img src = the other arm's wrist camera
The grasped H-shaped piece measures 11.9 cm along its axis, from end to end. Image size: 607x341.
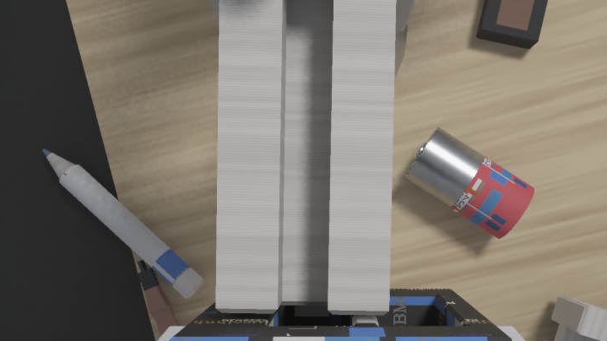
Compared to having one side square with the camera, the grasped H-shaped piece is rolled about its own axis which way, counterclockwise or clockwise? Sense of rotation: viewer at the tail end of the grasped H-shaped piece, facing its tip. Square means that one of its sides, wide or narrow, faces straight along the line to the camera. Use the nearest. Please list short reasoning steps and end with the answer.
Across its tip, its midline runs from [233, 301] to [376, 304]
Square to the camera, that would run from [233, 302] to [376, 303]
So it's rolled about 2° clockwise
Answer: Clockwise

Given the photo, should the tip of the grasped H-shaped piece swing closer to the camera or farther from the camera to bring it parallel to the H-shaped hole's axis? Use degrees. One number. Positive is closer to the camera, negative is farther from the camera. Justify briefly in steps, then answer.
If it were straight, the grasped H-shaped piece would be seen about 80° from end-on
It's seen about 82° from end-on
Its tail end leans 82 - 80 = 2° farther from the camera, so its tip points closer to the camera
Answer: -2

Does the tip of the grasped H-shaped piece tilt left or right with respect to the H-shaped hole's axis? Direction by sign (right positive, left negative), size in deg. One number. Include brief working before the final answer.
Tip at [305, 302]
50 mm back along its center line: [308, 117]
If it were straight, that would be at [304, 116]
The difference has a component of 3.7 px right
At about 3.75 px/mm, that's 3.7 / 3.75 = 1.0 mm
Its tail end leans asin(1.0 / 50) = 1° that way, so its tip points left
Answer: -1

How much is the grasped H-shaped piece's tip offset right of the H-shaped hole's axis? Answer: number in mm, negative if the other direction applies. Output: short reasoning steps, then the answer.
Tip at [305, 302], H-shaped hole at [362, 307]
Gap along the axis ≈ 1.3 mm
Pushed straight in, it lands at [305, 307]
Its miss has a component of 57.4 px left
Scale that way ≈ 3.67 px/mm
Offset = 57.4 / 3.67 = 15.6 mm
Answer: -15.6
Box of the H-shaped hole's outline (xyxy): [267, 293, 462, 325]
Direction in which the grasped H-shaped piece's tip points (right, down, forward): [-0.02, 1.00, 0.04]
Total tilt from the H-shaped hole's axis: 2°
